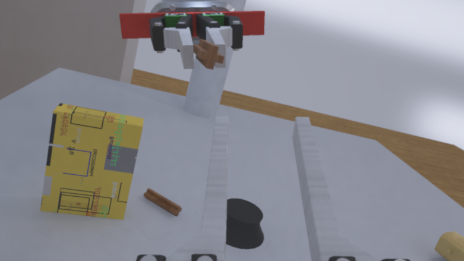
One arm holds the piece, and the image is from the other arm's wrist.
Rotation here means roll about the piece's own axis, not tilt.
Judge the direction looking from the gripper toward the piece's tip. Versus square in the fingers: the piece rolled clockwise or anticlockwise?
anticlockwise
